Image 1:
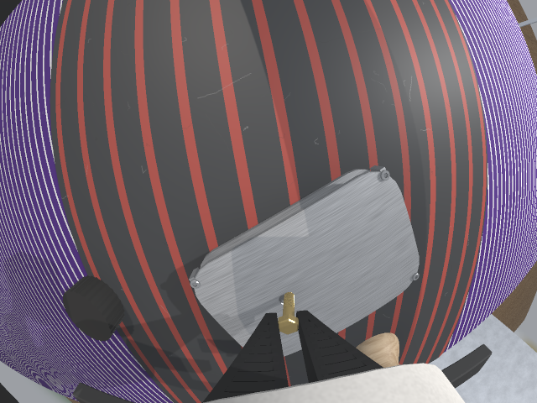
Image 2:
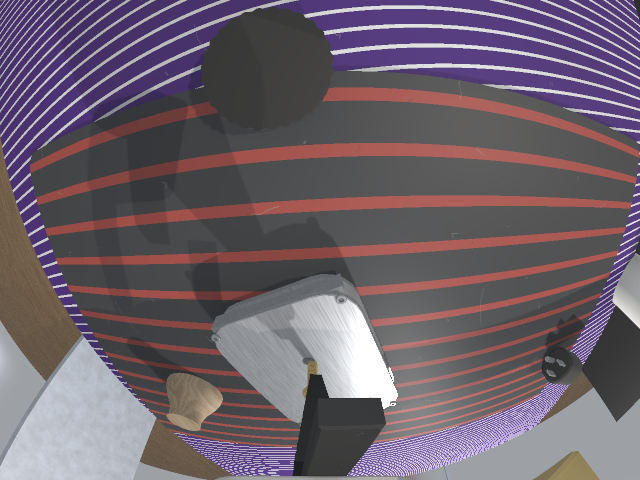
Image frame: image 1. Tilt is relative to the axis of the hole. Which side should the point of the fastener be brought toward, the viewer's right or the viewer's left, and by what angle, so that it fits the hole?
The viewer's left, 9°

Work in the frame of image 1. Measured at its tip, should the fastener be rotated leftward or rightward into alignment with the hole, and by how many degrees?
Leftward, 9°

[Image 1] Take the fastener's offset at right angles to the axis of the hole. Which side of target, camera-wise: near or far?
Near.

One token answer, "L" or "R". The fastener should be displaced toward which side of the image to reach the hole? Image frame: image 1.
L

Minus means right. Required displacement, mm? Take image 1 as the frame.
2.1 mm
